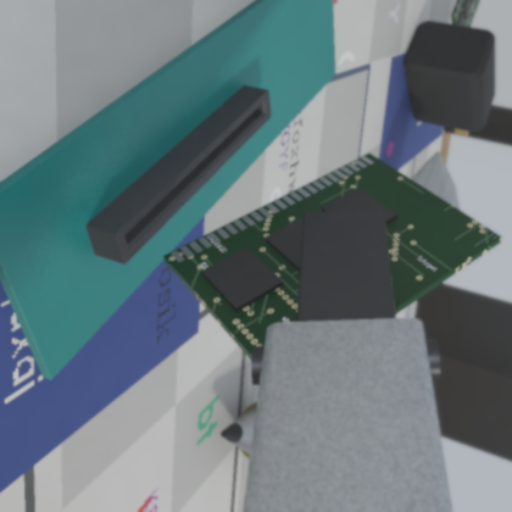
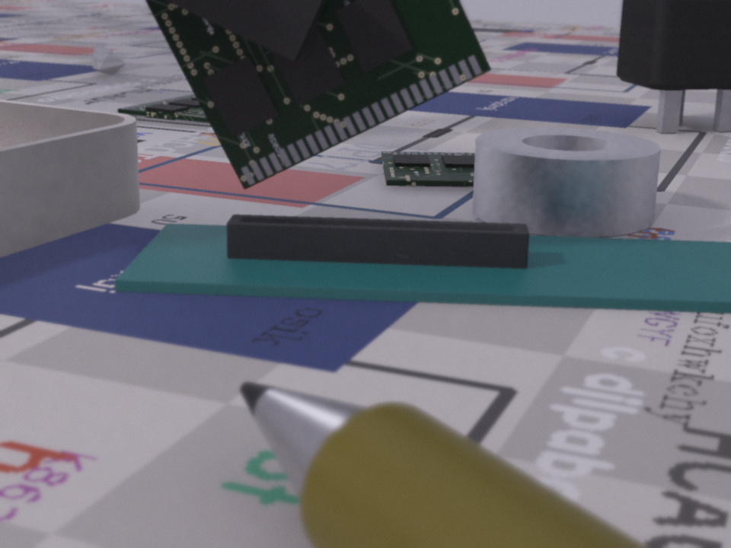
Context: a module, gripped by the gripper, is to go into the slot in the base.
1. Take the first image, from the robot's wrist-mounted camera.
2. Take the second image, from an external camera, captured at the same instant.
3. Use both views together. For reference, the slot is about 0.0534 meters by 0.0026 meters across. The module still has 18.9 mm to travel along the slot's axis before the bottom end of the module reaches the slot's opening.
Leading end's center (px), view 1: [276, 201]
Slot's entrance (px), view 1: [206, 165]
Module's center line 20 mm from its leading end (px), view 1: [333, 248]
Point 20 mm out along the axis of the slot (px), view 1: [285, 185]
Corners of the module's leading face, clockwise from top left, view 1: [165, 253], [366, 153], [366, 159], [167, 259]
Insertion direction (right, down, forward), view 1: [-0.93, -0.21, 0.32]
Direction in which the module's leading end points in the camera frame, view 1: [-0.65, -0.40, 0.65]
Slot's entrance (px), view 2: [377, 224]
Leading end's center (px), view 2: [365, 130]
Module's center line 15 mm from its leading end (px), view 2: [330, 58]
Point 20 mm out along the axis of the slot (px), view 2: [380, 123]
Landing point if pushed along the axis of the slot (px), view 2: [363, 227]
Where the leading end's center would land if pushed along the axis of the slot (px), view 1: [201, 182]
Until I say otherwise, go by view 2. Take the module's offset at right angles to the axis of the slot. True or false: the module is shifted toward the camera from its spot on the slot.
True
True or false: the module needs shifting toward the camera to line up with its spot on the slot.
False
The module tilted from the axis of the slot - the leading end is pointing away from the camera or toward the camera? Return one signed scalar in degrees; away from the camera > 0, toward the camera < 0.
-3
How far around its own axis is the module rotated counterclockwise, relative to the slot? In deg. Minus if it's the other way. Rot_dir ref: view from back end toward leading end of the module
0
